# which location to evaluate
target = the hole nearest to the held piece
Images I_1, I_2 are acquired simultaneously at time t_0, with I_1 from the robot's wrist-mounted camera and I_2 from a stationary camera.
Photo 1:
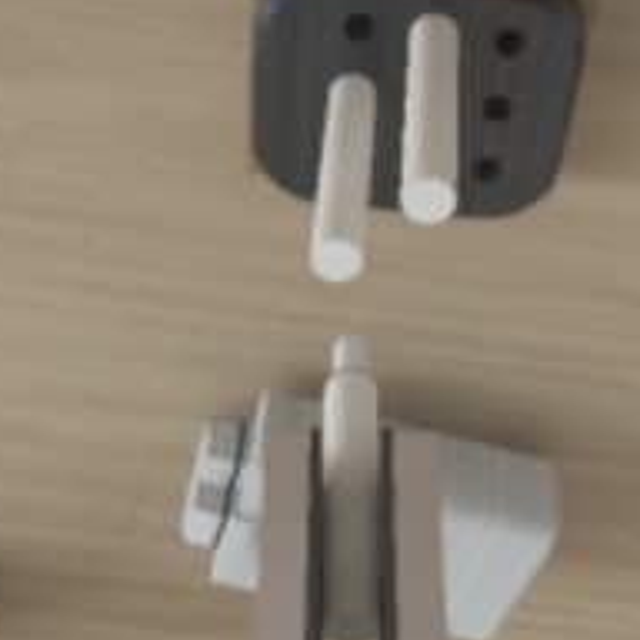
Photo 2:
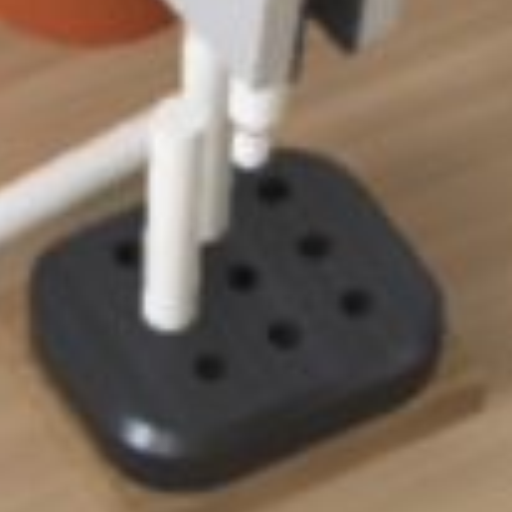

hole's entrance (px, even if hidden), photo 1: (348, 156)
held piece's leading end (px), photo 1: (351, 346)
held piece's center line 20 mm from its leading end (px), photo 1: (351, 463)
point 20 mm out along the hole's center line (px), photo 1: (339, 243)
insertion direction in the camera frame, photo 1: [0.06, -0.76, 0.64]
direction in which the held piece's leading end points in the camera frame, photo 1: [0.00, -0.76, 0.65]
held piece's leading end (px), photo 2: (249, 155)
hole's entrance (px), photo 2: (211, 367)
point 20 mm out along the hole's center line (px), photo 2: (217, 262)
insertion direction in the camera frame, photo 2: [0.08, 0.49, 0.87]
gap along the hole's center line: 38.8 mm
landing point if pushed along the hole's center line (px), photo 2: (236, 363)
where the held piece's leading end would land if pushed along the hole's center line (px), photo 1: (366, 163)
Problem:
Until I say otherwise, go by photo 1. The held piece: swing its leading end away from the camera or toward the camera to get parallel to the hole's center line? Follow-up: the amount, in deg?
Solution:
0°
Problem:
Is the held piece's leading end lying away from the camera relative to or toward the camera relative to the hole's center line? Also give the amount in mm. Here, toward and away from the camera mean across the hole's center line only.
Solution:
0.9 mm away
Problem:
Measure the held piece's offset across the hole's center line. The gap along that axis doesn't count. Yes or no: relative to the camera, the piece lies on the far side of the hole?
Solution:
Yes
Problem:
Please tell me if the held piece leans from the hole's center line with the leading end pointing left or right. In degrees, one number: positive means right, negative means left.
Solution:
-3
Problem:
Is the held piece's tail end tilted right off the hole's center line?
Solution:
yes
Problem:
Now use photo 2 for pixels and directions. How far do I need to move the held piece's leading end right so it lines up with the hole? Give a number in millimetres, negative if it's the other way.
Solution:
-2.9
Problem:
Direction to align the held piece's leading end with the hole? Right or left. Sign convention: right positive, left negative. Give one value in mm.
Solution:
-2.9
